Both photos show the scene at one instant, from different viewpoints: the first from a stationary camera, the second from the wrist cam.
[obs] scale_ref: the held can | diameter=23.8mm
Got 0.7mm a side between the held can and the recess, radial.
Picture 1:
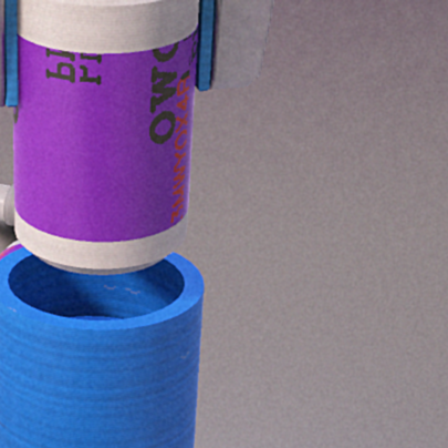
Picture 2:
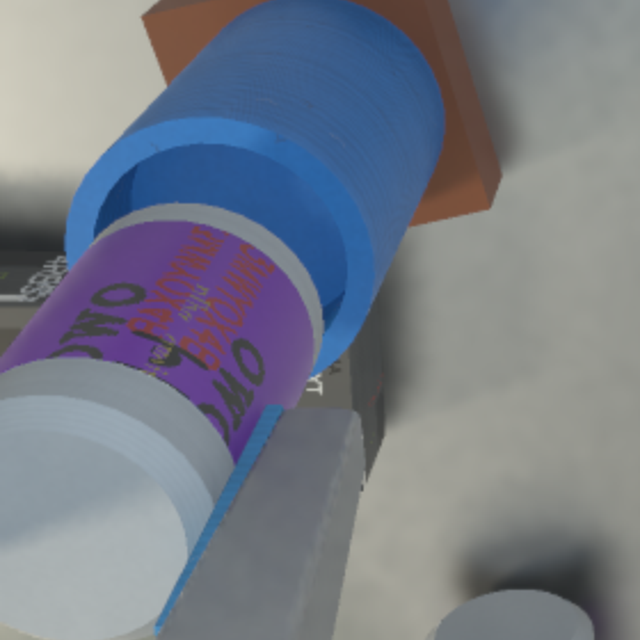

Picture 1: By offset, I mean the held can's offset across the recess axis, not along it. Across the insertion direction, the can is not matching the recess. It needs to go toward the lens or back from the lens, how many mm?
Back from the lens, 2 mm.

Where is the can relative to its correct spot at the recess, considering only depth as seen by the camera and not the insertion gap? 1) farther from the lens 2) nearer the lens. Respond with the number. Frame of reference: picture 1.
2

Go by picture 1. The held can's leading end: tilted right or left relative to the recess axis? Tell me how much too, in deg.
0°

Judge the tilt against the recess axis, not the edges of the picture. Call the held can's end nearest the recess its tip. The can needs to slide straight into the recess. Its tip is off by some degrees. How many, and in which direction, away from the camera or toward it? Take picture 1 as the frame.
3 degrees, away from the camera.
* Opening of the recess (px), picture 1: [95, 279]
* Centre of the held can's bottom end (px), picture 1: [100, 240]
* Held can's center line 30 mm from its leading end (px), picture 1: [104, 35]
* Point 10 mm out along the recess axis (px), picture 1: [97, 215]
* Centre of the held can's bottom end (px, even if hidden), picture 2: [205, 305]
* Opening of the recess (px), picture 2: [220, 261]
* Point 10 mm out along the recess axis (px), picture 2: [193, 302]
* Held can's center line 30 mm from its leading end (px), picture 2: [101, 471]
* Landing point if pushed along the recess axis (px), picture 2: [223, 277]
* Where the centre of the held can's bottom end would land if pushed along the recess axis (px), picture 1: [99, 285]
